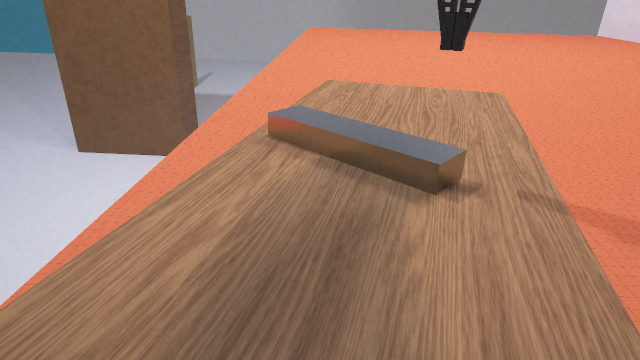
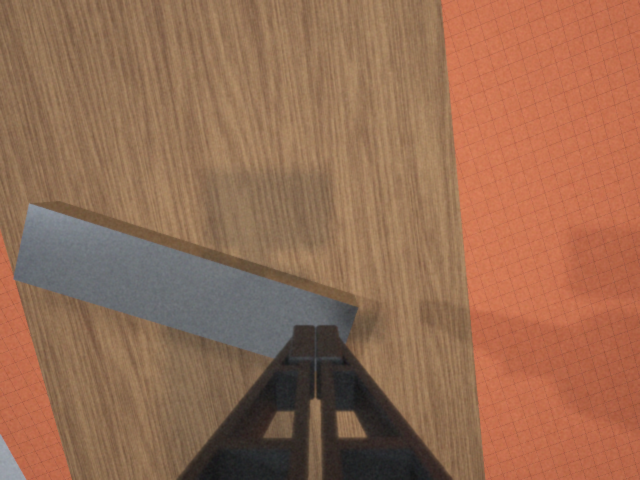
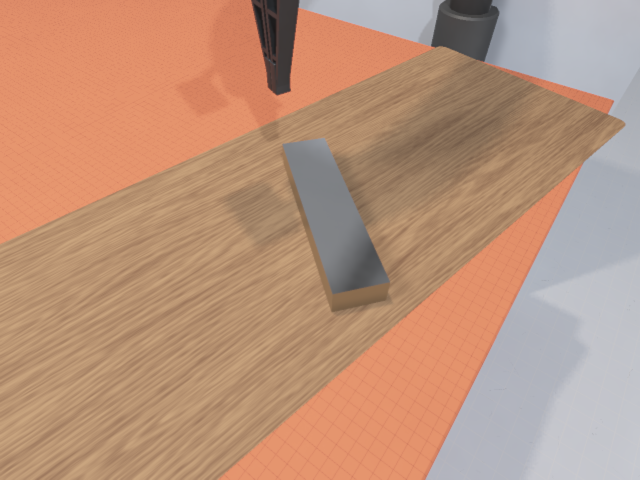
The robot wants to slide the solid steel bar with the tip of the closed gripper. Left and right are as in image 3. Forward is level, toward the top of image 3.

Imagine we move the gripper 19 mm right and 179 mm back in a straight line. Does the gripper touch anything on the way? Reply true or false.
false
